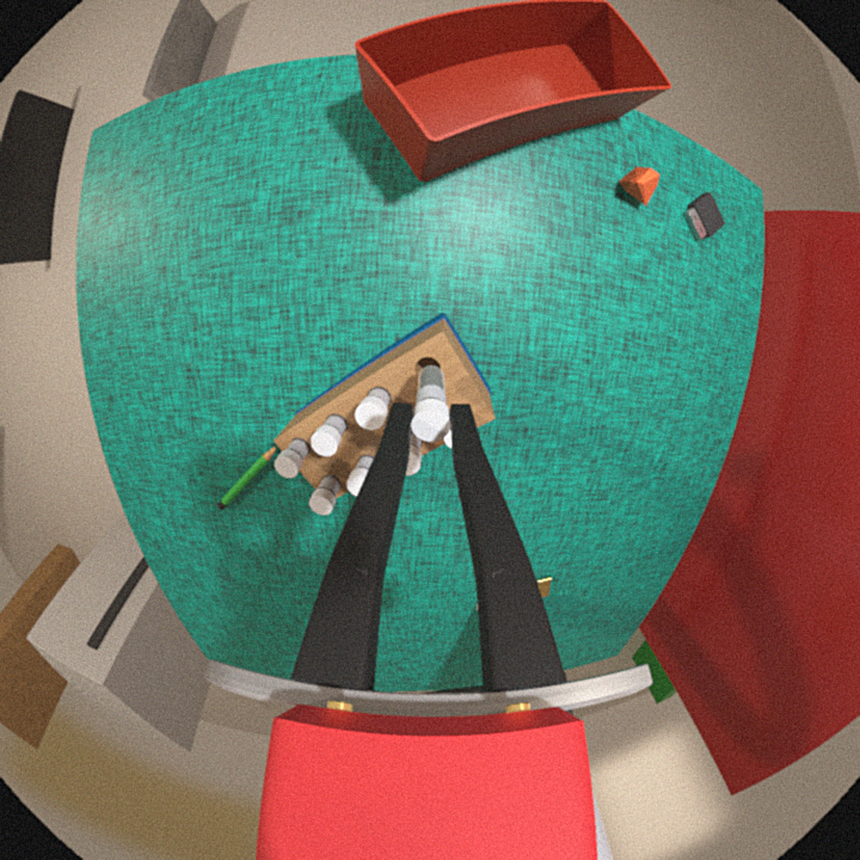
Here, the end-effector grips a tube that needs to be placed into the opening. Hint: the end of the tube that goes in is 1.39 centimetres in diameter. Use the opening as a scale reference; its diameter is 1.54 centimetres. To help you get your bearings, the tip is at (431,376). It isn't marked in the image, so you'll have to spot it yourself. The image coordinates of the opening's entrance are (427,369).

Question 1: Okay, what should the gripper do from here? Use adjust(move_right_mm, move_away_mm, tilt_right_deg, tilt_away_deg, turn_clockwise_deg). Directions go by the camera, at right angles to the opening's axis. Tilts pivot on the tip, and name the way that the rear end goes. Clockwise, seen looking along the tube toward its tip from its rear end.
adjust(-2.8, 2.0, -5, -7, 0)
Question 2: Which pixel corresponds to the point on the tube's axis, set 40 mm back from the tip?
(431,417)
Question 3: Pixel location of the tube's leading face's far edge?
(429,386)
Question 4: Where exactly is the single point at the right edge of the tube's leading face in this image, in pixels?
(442,378)
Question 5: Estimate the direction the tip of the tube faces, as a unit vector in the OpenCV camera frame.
[0.01, -0.59, 0.81]
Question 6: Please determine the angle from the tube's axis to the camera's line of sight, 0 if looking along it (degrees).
27°
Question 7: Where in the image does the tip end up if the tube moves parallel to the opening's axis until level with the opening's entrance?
(433,367)
